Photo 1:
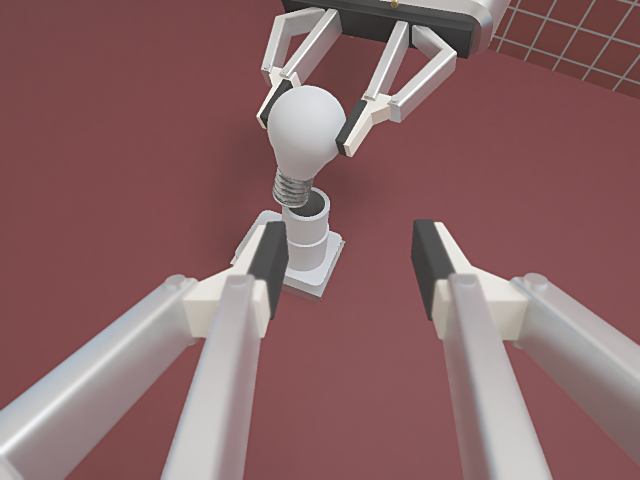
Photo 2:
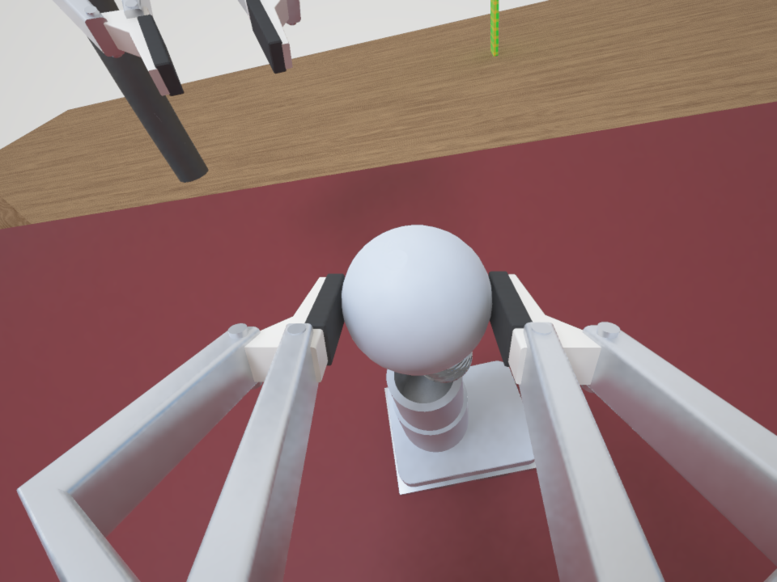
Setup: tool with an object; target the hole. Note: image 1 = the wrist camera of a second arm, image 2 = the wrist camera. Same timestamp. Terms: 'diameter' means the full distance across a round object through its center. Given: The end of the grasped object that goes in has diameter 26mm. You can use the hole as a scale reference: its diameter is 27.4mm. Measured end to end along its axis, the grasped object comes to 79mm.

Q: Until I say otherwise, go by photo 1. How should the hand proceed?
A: Swing the object's rear end 10° to the left and 4° nearer to the camera, pivoting on its leading end. Move the object 11.5 mm to the right. Then slide it straight in.
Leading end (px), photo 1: (289, 196)
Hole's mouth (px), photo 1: (306, 202)
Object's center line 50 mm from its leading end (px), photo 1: (305, 135)
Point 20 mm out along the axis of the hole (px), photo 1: (307, 181)
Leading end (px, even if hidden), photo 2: (444, 355)
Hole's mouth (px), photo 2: (423, 373)
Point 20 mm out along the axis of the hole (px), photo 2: (418, 353)
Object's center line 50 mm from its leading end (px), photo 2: (419, 307)
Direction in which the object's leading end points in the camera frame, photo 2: [0.29, 0.47, 0.83]
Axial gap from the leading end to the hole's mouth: 5.3 mm
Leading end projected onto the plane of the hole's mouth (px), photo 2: (444, 361)
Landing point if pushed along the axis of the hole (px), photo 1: (289, 201)
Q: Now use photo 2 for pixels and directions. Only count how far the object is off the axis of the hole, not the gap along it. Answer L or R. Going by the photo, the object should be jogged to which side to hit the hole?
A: L
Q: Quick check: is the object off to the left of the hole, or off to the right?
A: It's off to the right.
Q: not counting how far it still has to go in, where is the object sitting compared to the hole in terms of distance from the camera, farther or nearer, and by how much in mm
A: farther, 4.5 mm
